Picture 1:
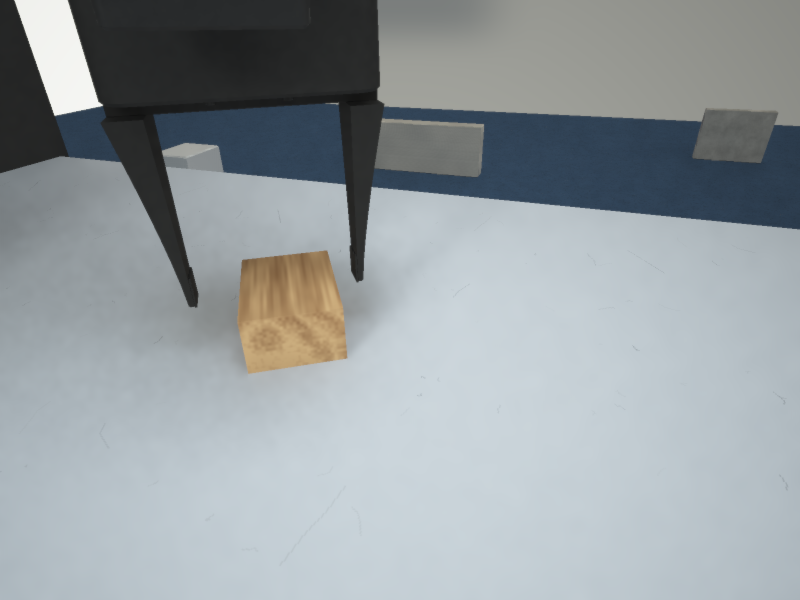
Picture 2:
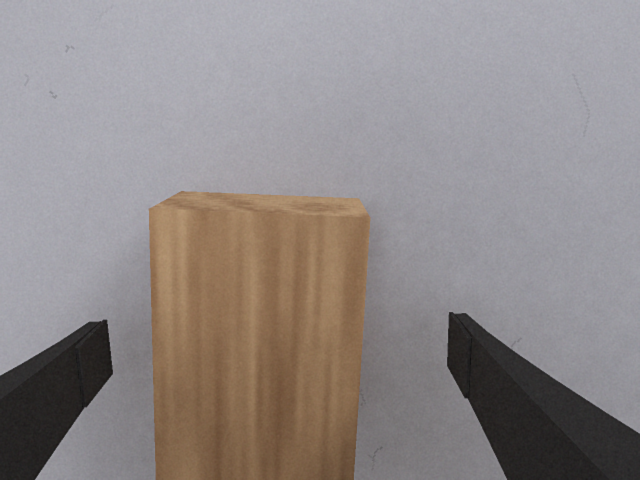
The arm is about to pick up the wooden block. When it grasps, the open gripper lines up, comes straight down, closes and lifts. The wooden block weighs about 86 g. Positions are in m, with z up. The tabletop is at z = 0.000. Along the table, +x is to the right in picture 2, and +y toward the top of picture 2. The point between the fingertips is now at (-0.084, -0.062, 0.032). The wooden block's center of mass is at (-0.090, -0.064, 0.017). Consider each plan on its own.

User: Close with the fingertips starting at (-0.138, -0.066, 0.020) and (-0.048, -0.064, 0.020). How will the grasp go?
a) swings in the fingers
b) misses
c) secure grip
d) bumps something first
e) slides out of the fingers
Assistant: c

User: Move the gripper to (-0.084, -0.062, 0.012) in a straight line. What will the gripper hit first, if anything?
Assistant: Nothing

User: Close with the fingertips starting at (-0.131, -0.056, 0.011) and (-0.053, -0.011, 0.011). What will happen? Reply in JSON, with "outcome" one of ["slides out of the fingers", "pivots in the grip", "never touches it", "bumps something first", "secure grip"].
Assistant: {"outcome": "slides out of the fingers"}

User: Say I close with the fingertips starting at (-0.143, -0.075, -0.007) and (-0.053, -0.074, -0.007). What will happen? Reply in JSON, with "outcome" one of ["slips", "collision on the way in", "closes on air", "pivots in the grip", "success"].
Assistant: {"outcome": "collision on the way in"}

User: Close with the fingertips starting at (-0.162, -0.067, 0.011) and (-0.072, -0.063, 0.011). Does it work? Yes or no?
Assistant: No

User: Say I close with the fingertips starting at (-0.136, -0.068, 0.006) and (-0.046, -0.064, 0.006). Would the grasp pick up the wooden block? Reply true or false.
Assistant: true

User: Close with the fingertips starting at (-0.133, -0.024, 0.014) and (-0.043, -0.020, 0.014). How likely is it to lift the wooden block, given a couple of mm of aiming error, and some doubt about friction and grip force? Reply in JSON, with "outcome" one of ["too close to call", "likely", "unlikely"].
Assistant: {"outcome": "too close to call"}

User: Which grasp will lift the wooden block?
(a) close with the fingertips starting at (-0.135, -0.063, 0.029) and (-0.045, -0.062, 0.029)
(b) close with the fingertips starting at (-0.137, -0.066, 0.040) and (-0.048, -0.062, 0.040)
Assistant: (a)

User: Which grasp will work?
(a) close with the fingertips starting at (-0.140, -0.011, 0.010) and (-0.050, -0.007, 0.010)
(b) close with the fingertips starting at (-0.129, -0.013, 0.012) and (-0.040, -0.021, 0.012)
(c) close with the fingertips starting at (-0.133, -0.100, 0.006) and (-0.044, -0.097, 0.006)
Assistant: (c)

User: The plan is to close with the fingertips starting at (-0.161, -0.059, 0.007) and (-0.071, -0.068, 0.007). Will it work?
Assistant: No
